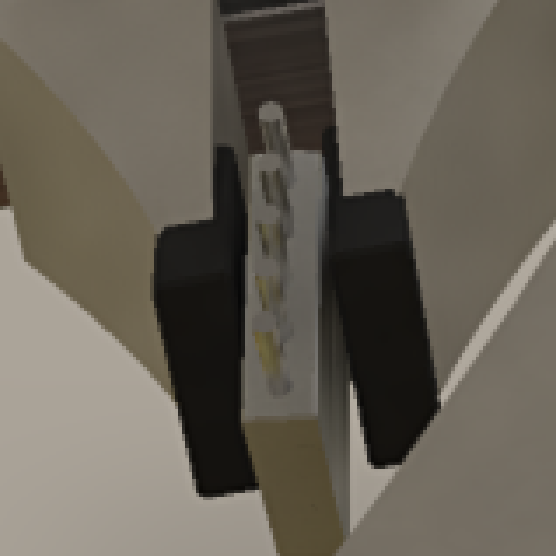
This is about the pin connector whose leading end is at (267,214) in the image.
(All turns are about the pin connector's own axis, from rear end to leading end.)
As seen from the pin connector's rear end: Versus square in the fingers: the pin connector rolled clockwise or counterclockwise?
counterclockwise

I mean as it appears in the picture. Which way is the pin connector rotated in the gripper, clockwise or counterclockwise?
clockwise

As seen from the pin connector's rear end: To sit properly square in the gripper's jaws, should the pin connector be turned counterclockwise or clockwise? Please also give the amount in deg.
clockwise, 7°

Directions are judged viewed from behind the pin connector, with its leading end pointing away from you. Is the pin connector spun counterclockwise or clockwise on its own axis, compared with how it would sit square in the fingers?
counterclockwise
